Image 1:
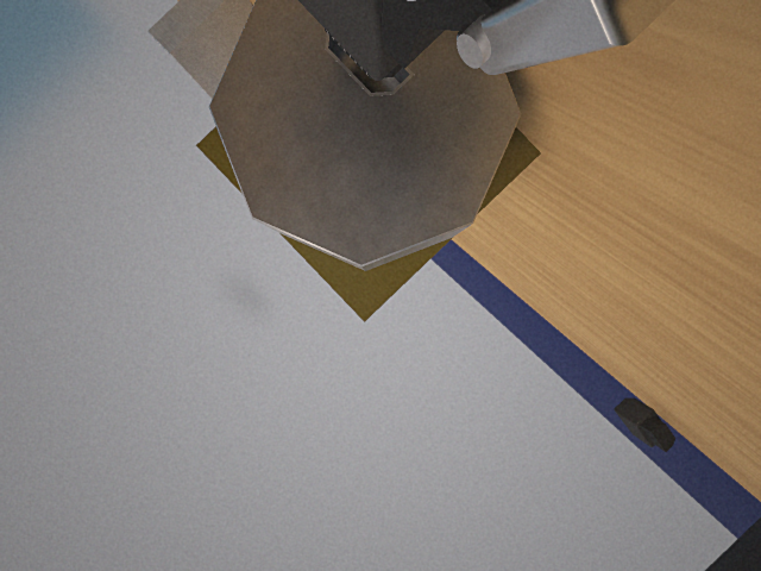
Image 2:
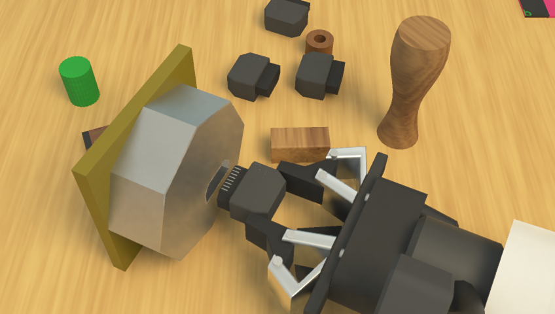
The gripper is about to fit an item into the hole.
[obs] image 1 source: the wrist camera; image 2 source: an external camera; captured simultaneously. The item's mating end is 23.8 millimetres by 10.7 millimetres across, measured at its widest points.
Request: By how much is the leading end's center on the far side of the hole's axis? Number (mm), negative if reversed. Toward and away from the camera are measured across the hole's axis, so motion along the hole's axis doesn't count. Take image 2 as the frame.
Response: -0.1

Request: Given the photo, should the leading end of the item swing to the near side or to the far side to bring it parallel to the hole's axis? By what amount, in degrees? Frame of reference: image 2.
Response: 0 degrees
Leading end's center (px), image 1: (363, 40)
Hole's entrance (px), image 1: (364, 56)
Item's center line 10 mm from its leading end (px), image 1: (360, 10)
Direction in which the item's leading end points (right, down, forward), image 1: [0.00, 0.00, 1.00]
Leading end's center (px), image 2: (227, 183)
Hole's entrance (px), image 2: (217, 179)
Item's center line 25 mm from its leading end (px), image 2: (271, 201)
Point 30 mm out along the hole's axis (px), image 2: (269, 200)
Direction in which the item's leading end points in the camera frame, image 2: [-0.90, -0.34, 0.25]
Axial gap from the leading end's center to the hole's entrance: 6.1 mm
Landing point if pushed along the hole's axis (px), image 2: (217, 179)
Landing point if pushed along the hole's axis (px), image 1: (364, 56)

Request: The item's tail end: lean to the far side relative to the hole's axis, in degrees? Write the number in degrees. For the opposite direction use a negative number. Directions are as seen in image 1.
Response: 0
